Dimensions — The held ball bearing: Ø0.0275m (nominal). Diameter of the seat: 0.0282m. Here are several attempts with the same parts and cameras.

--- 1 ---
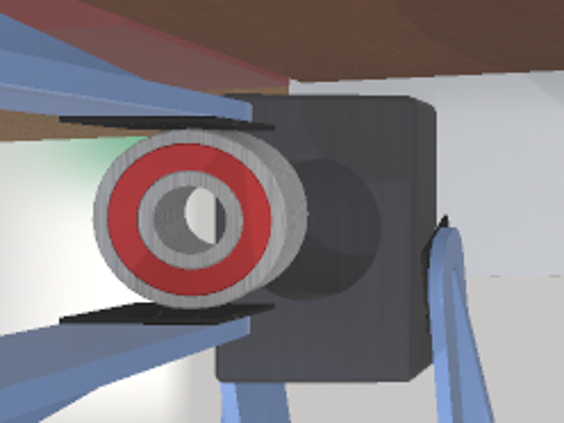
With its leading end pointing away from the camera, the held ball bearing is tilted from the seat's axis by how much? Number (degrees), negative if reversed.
+4
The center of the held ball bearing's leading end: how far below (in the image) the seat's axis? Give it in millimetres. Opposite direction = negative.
-4
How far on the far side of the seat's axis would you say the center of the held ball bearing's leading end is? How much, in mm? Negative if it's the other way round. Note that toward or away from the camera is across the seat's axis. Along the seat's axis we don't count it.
+4

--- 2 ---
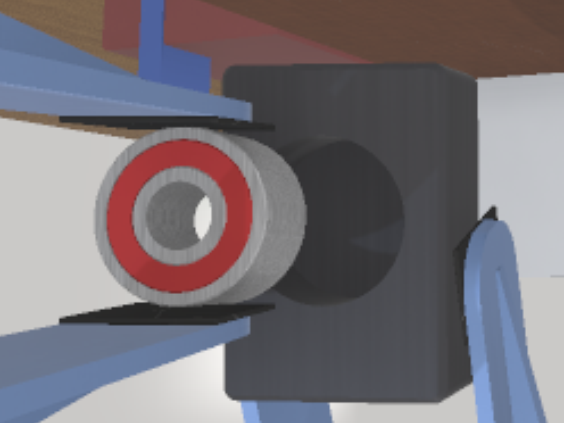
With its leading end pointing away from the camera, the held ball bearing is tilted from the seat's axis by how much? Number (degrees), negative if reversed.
0
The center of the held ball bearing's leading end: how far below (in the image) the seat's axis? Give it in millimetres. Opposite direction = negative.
-1
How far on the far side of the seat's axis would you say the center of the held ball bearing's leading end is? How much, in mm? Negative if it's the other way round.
+15

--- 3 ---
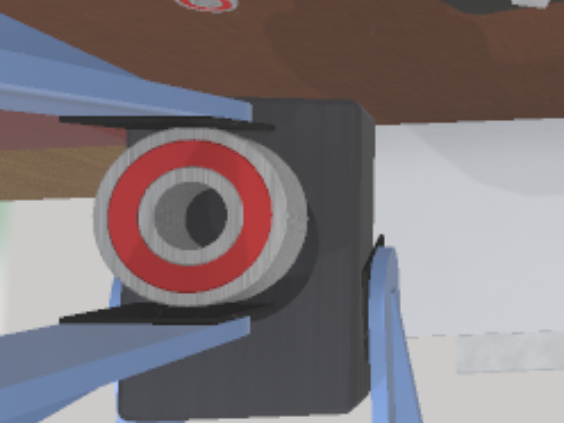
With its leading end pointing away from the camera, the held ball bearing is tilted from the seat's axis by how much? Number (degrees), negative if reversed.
-3
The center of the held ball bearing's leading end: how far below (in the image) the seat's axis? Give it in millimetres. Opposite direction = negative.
-4
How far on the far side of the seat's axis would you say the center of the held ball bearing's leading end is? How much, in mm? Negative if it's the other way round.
0

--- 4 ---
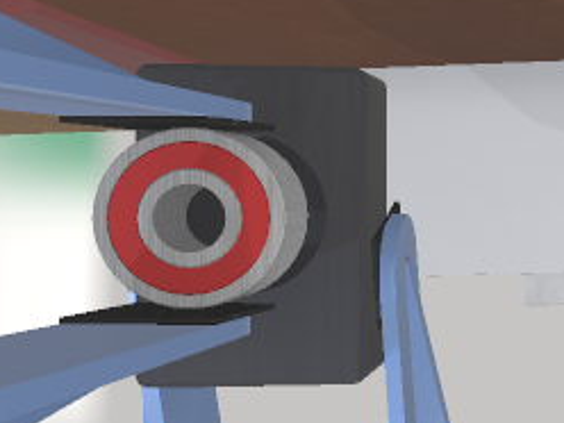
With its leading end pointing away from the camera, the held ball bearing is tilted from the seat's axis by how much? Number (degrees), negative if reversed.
0
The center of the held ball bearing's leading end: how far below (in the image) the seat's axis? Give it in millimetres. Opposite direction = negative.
0
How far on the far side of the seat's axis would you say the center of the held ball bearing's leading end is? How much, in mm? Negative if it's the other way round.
0

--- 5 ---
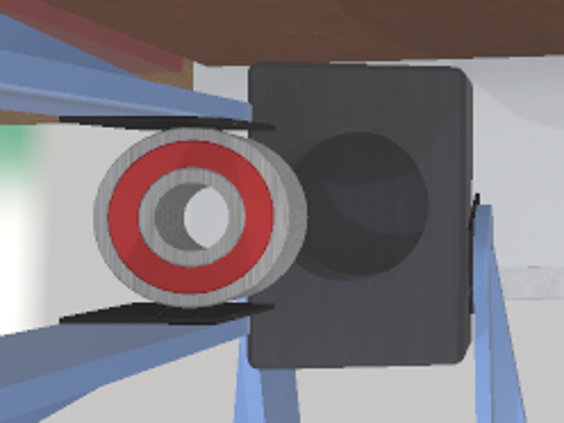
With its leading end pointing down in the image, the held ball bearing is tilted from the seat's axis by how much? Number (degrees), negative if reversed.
+2
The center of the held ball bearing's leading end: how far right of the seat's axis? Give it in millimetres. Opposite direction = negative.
-17
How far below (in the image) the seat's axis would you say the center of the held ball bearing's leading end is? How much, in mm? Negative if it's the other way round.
+2

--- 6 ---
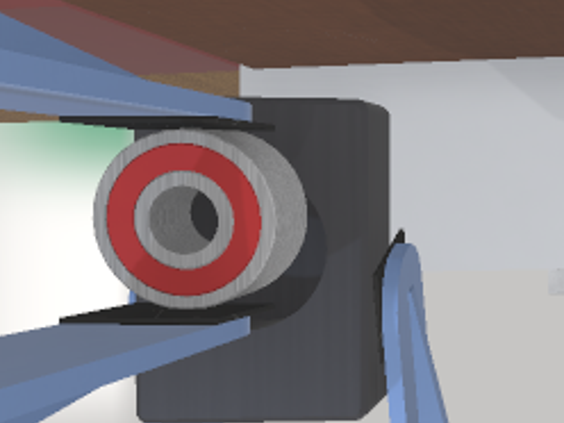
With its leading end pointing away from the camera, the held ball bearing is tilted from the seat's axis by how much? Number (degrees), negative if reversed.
-5
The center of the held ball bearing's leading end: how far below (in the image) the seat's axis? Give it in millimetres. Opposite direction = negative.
-6

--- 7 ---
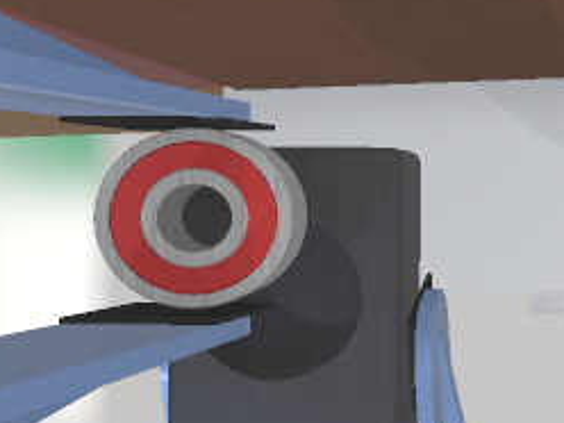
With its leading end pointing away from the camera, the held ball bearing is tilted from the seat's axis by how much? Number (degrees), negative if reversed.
+6
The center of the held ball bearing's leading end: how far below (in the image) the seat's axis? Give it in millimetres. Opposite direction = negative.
-16
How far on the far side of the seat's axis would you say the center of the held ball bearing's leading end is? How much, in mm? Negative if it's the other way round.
+4

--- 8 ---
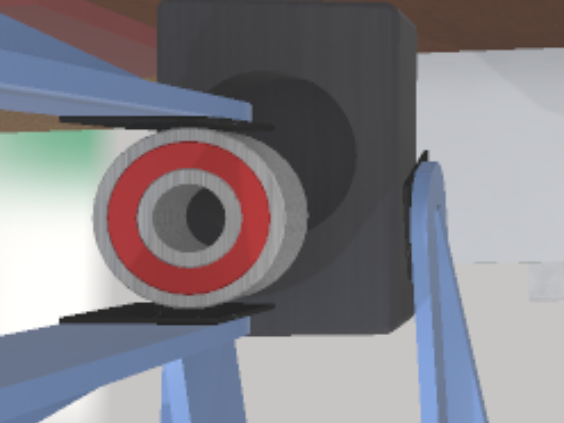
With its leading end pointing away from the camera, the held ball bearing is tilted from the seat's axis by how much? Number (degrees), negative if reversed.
0
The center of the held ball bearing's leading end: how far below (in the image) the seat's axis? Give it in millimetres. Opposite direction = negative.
+10
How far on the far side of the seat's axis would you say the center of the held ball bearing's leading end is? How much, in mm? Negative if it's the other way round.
+7
